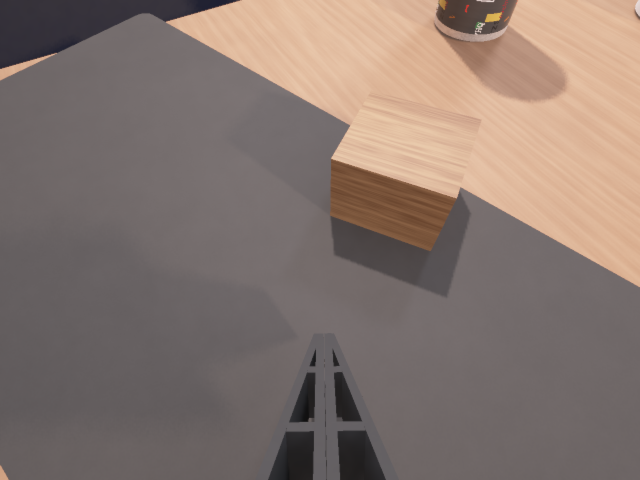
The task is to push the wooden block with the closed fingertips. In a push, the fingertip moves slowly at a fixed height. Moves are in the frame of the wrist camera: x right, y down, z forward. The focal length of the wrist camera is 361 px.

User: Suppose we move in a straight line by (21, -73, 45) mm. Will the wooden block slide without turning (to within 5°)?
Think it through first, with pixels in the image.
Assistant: The push goes from (324, 348) to (367, 170).
In the image, it goes mostly up.
The center of mass is at (400, 170). Projected to the push's height, it's at (398, 178).
The push's line passes left of the center of mass.
Pushing up, left of the center of mass, turns it clockwise.
Answer: No.
